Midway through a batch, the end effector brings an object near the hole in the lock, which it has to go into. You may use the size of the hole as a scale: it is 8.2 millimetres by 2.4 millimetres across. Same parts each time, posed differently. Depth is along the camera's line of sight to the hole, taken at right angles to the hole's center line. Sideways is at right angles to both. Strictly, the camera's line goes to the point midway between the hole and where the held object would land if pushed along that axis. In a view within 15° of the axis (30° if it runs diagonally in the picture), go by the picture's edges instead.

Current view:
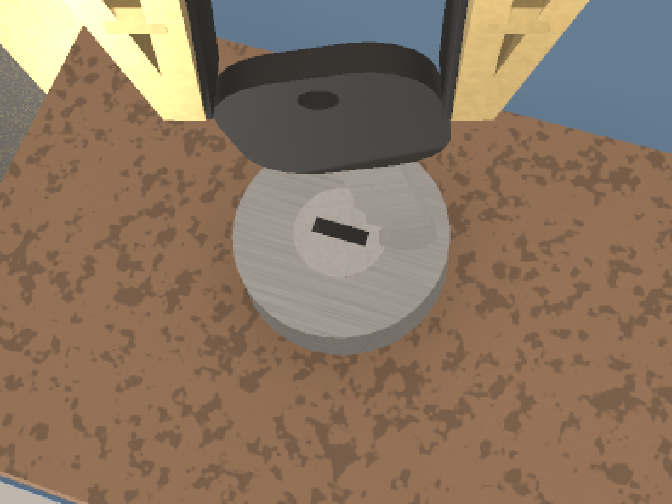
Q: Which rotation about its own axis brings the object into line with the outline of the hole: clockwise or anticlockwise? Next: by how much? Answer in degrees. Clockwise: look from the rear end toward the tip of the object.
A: clockwise, 19 deg
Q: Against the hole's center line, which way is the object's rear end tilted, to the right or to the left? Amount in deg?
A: left, 11 deg
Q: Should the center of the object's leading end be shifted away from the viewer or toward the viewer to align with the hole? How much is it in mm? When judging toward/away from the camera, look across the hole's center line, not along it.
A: away, 5 mm
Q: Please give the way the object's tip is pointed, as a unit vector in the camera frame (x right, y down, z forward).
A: [0.25, 0.37, 0.90]

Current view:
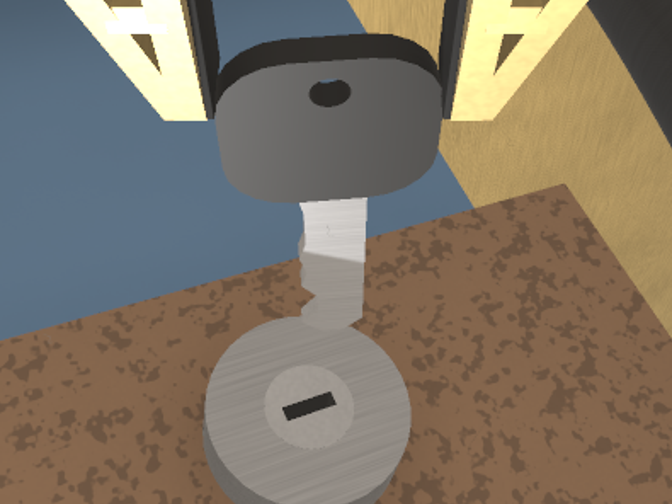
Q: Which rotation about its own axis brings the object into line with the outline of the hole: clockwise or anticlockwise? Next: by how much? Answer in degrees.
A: anticlockwise, 18 deg
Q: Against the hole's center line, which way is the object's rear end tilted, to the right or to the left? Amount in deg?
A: left, 7 deg
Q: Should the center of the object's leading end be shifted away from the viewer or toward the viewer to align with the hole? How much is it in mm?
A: 0 mm
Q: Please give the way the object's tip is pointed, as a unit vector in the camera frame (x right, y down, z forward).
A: [0.00, 0.59, 0.81]

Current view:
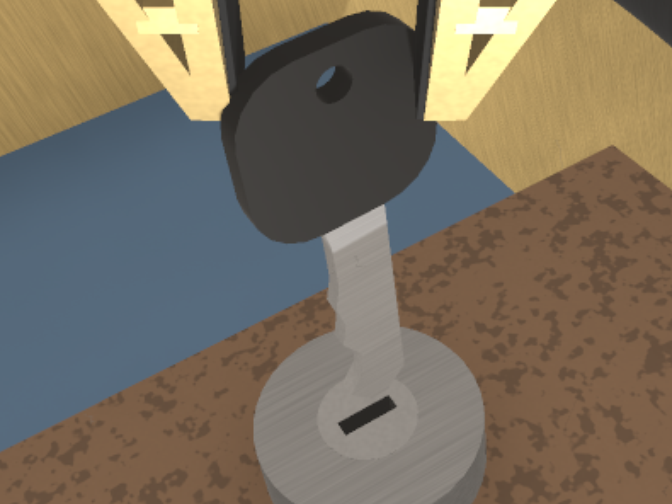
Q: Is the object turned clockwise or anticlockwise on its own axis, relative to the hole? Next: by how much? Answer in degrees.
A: anticlockwise, 2 deg
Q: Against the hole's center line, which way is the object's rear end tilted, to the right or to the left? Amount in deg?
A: 0 deg
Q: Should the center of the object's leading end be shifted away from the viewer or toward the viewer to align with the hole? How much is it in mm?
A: away, 4 mm
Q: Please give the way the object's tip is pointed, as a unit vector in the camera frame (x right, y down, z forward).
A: [0.12, 0.74, 0.66]

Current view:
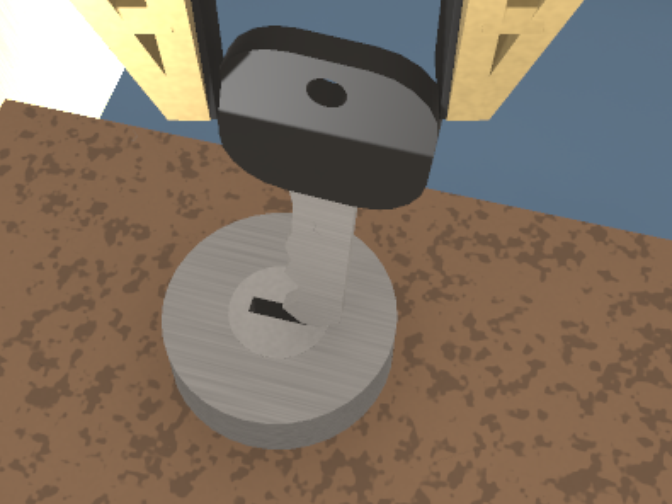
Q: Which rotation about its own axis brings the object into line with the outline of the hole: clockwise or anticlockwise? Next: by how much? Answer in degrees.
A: 0 deg
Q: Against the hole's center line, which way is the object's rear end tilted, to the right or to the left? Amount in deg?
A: right, 3 deg
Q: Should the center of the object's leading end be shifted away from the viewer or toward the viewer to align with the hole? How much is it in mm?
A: away, 1 mm
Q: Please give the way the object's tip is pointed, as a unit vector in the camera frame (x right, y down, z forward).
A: [-0.06, 0.58, 0.81]

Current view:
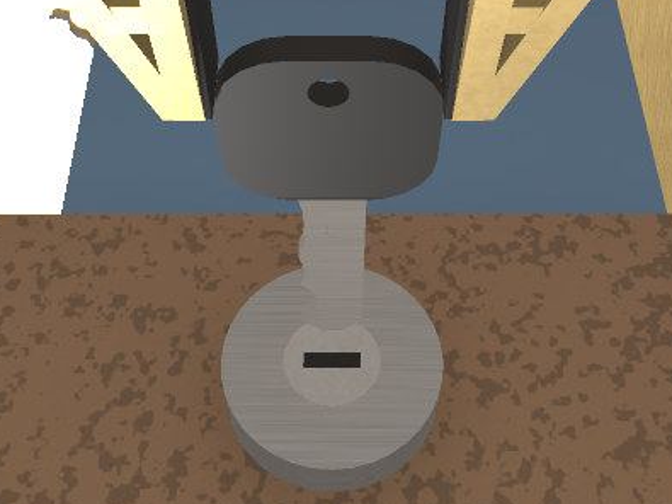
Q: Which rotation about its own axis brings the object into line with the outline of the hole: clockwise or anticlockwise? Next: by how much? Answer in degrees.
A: 0 deg
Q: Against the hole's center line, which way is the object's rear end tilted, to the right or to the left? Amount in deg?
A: 0 deg
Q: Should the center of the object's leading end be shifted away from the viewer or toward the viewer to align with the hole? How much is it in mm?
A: 0 mm
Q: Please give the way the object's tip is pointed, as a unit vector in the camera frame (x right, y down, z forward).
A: [0.00, 0.59, 0.81]

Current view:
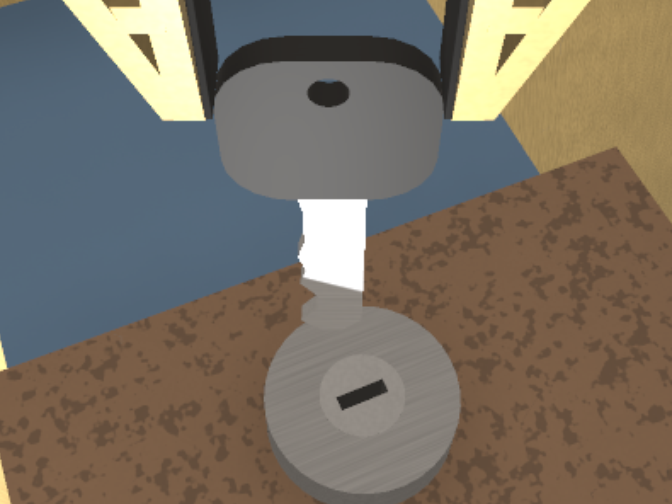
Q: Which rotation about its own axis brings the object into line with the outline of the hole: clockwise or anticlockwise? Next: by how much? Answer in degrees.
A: anticlockwise, 23 deg
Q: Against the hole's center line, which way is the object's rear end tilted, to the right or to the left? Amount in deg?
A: left, 1 deg
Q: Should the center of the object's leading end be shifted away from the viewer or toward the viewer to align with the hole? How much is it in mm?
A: away, 3 mm
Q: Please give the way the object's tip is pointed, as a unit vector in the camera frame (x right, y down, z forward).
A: [0.00, 0.59, 0.81]

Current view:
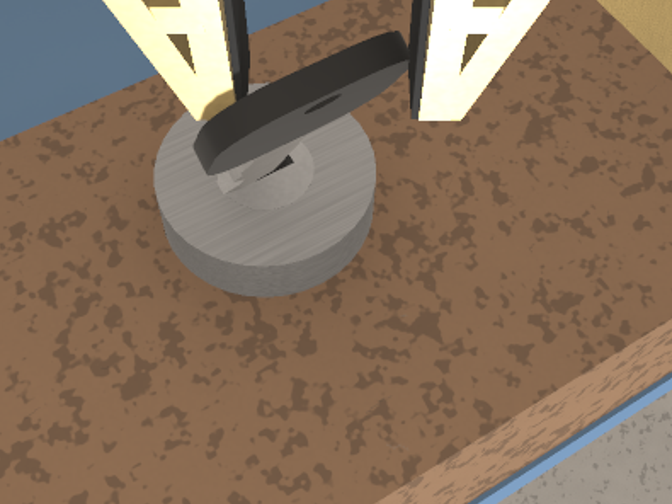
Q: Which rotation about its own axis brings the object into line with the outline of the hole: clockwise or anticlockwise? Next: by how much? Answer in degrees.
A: 0 deg
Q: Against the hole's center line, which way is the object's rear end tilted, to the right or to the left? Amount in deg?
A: right, 10 deg
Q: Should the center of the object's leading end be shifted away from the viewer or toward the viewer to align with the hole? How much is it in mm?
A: away, 2 mm
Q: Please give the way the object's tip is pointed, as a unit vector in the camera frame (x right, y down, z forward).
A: [-0.23, 0.18, 0.95]

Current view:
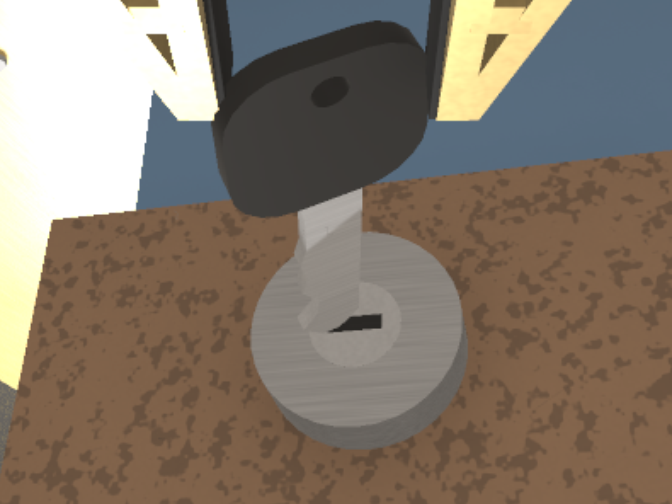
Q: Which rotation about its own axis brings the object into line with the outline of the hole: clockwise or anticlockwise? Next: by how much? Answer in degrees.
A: clockwise, 24 deg
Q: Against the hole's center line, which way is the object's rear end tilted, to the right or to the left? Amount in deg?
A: right, 10 deg
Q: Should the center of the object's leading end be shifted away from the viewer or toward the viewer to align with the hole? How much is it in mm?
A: away, 6 mm
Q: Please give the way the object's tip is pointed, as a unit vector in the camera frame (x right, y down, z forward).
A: [0.00, 0.59, 0.81]
